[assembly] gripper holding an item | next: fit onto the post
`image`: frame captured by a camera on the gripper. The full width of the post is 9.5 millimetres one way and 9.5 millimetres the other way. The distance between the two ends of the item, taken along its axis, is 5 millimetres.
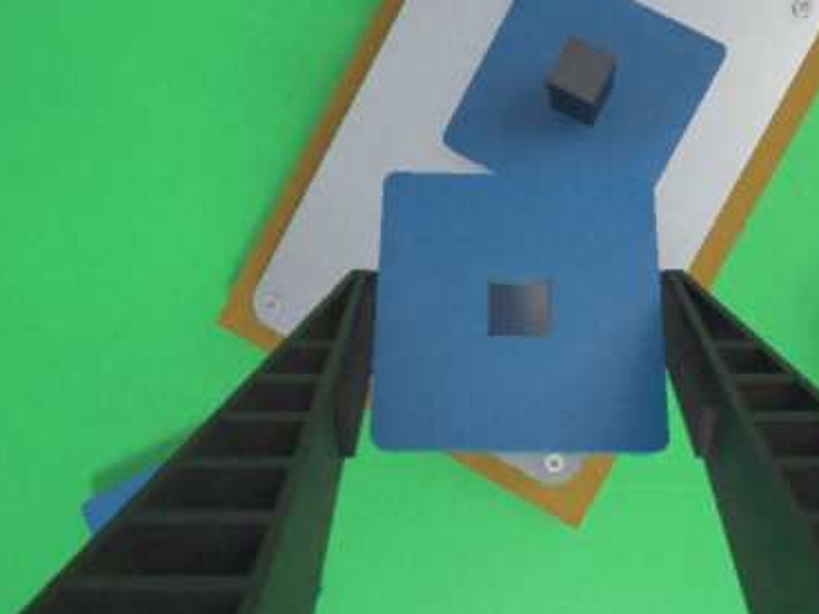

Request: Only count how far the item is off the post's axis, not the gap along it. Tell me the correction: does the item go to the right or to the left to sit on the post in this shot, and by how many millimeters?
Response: To the right, 10 millimeters
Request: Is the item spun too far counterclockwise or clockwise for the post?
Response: Counterclockwise
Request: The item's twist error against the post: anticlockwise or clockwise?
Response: The twist error is anticlockwise.
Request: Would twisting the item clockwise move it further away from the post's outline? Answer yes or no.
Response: No
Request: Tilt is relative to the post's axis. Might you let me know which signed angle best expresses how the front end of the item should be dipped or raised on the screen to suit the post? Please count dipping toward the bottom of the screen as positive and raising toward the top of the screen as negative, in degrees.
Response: -18°
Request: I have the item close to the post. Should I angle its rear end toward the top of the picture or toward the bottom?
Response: Bottom
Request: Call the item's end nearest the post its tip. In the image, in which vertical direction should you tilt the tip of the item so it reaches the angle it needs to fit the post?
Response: Up
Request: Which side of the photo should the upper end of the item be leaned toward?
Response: The left.
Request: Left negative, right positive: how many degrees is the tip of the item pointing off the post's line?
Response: -9°
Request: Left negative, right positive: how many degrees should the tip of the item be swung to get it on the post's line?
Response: 9°
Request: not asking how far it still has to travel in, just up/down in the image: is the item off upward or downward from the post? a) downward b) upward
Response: a
